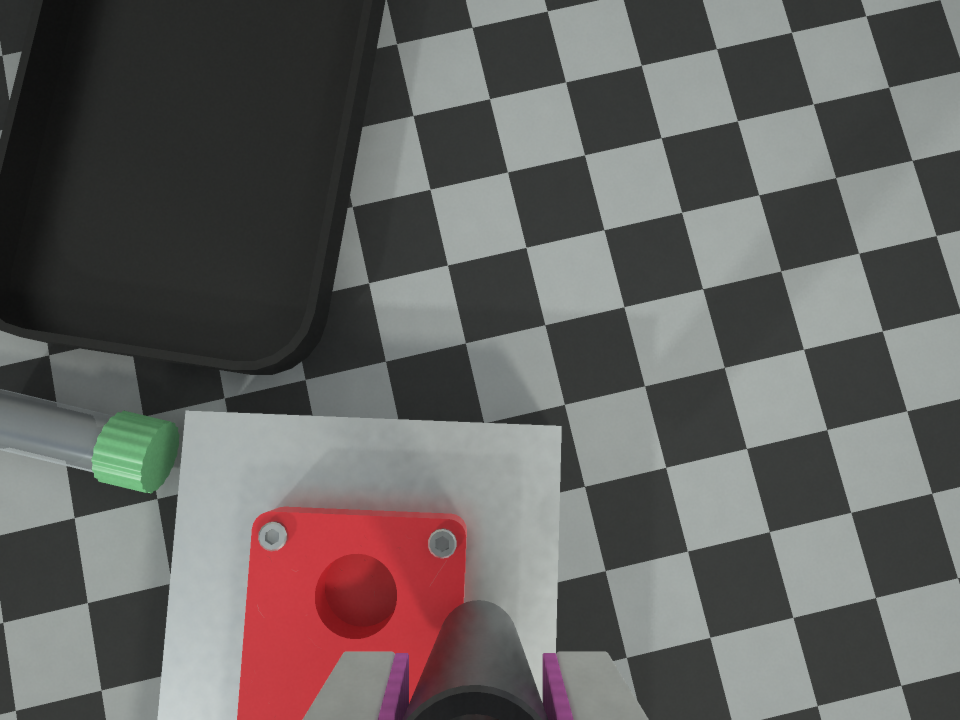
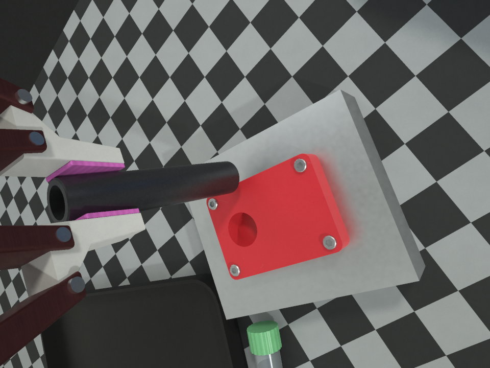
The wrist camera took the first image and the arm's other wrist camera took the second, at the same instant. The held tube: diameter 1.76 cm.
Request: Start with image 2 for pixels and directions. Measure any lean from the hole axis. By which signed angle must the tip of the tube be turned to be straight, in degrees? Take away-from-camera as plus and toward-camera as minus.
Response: +7°

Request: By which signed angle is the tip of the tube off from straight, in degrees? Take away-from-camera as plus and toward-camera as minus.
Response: -7°

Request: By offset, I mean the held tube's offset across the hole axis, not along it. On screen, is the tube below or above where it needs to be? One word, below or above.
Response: above

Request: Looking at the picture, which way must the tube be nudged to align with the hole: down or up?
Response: Down

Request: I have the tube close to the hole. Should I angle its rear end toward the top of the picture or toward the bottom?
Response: Top

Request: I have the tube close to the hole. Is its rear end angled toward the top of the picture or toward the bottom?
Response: Bottom
